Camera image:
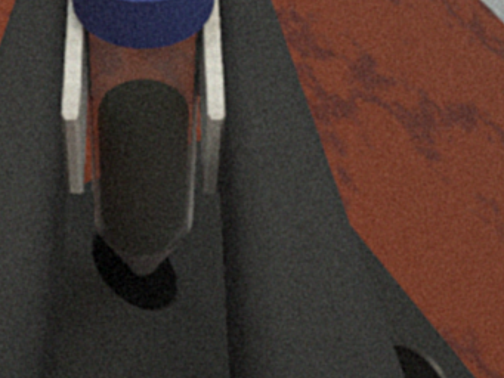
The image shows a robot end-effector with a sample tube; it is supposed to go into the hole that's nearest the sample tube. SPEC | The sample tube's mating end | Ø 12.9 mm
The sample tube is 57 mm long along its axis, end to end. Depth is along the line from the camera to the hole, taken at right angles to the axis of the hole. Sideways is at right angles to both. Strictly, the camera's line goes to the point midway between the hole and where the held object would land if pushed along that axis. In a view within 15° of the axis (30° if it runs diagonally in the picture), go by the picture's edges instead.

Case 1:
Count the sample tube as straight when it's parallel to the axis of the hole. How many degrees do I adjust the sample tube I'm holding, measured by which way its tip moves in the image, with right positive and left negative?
-23°
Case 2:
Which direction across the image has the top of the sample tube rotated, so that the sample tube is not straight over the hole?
Left
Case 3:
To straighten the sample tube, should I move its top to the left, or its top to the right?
Top to the right
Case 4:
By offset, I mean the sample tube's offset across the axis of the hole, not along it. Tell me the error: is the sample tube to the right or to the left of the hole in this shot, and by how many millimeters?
To the right, 1 millimeter
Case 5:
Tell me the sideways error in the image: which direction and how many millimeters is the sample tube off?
Right, 1 mm
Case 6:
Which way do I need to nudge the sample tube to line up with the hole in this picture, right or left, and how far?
Left, 1 mm
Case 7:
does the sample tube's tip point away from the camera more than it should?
yes
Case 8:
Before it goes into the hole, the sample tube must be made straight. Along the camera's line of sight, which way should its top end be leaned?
Away from the camera
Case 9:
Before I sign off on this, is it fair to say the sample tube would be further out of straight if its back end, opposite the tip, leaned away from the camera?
No
